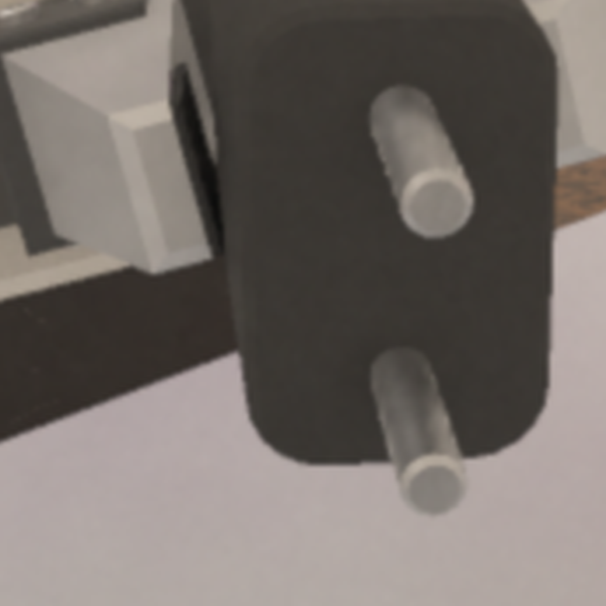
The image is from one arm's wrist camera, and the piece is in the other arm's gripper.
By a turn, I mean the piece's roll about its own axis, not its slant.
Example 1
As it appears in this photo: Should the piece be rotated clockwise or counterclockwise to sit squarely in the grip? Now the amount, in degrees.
counterclockwise, 14°
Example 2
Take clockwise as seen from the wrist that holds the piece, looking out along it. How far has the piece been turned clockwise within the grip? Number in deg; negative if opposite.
-14
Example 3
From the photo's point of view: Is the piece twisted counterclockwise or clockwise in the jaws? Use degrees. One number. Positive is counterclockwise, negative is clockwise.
-14
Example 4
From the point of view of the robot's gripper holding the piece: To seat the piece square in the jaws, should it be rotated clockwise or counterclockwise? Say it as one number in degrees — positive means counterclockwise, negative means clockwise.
-14
